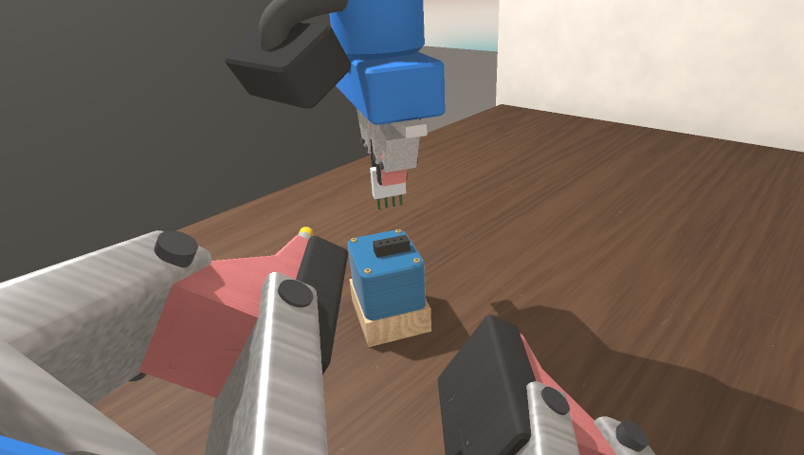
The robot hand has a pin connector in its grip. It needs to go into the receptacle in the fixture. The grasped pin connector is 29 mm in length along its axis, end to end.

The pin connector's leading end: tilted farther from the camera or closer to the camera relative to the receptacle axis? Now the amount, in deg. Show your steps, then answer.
If it were straight, the pin connector would be seen about 64° from end-on
It's seen about 62° from end-on
Its rear end leans 64 - 62 = 2° closer to the camera, so its leading end points farther from the camera
=> farther, 2 degrees

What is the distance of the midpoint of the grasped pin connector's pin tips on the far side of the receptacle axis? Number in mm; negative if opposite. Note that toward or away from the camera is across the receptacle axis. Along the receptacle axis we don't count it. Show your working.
Leading end at (390, 206), receptacle at (391, 240)
Gap along the axis ≈ 30.0 mm
Pushed straight in, it lands at (393, 245)
Its miss has a component of 4.8 px closer to the camera
Scale that way ≈ 0.72 px/mm
Offset = 4.8 / 0.72 = 6.7 mm
=> -6.7

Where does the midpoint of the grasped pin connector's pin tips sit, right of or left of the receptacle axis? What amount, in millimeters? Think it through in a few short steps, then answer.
Leading end at (390, 206), receptacle at (391, 240)
Gap along the axis ≈ 30.0 mm
Pushed straight in, it lands at (393, 245)
Its miss has a component of 1.6 px right
Scale that way ≈ 1.43 px/mm
Offset = 1.6 / 1.43 = 1.1 mm
=> right, 1.1 mm
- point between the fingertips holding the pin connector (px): (389, 177)
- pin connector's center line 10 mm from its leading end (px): (389, 193)
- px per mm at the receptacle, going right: 1.4
